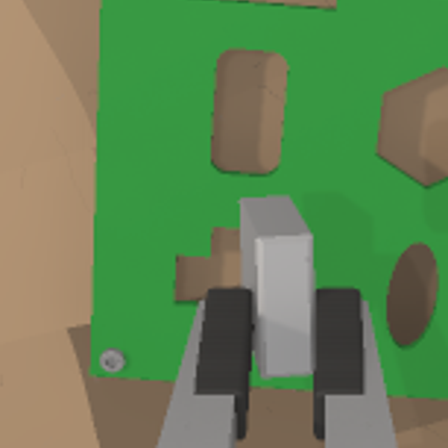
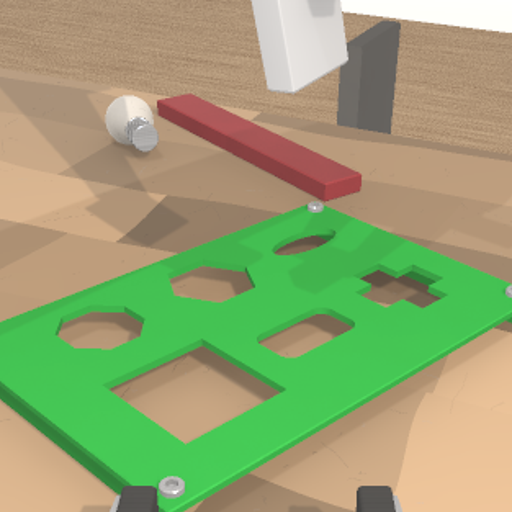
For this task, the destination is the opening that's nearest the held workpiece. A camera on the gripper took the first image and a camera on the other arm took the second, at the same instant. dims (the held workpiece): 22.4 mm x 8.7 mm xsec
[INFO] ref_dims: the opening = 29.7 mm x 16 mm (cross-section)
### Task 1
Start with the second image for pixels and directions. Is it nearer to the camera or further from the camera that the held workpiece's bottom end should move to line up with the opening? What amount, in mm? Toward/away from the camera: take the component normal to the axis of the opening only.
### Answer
nearer, 4.5 mm
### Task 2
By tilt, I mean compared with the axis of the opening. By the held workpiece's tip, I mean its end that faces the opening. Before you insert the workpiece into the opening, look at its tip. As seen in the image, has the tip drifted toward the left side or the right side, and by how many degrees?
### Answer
The right side, 11 degrees
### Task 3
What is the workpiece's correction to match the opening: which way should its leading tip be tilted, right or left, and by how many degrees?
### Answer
Left, 11 degrees
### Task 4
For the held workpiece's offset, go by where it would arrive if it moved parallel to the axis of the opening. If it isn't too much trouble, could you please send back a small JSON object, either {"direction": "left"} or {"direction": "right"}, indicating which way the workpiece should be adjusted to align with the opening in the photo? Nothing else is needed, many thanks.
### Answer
{"direction": "right"}
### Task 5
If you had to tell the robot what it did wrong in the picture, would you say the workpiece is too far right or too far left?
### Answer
I'd say it's too far left.
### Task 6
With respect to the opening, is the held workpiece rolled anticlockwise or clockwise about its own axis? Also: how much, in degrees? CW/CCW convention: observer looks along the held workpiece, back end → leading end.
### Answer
anticlockwise, 5°
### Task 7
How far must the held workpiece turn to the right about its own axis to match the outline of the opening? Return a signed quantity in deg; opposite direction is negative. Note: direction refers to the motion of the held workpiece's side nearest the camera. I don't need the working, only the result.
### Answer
-5
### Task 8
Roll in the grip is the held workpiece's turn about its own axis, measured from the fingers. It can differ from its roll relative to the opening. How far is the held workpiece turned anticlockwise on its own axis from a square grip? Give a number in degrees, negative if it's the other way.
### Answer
1
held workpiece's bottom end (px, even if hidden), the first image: (265, 259)
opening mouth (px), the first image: (248, 114)
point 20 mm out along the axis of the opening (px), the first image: (246, 144)
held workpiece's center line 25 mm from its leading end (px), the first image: (285, 305)
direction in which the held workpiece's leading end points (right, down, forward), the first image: [-0.16, -0.23, 0.96]
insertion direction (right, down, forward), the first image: [-0.03, -0.38, 0.93]
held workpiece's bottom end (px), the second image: (309, 77)
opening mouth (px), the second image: (306, 331)
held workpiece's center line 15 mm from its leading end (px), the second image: (299, 15)
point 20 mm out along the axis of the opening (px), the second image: (309, 269)
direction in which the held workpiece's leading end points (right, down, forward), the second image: [0.18, 0.78, 0.60]
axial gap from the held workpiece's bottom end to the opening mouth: 71.2 mm
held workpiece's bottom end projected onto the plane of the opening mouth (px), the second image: (299, 323)
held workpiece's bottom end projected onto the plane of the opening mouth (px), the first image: (268, 123)
